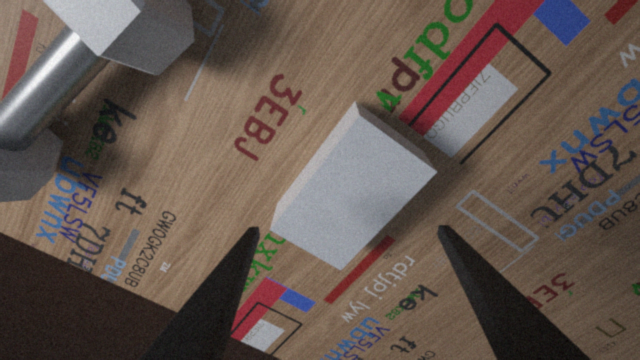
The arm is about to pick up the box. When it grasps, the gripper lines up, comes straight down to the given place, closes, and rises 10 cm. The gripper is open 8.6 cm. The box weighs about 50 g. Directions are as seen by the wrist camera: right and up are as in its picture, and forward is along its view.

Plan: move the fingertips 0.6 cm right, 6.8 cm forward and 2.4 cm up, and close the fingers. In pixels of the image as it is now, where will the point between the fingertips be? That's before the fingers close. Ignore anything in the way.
[348, 180]

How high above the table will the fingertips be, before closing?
1.2 cm

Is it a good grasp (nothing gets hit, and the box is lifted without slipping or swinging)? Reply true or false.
true

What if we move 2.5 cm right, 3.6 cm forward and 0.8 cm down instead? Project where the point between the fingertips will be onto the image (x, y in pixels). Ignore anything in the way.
[384, 235]

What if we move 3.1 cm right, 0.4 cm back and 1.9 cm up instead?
[414, 192]

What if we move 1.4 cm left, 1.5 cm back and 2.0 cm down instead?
[318, 281]

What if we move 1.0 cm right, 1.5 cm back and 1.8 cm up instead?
[372, 195]

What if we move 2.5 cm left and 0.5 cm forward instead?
[296, 229]

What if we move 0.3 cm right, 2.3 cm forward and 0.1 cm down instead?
[349, 225]

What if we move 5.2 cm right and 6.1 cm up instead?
[454, 104]
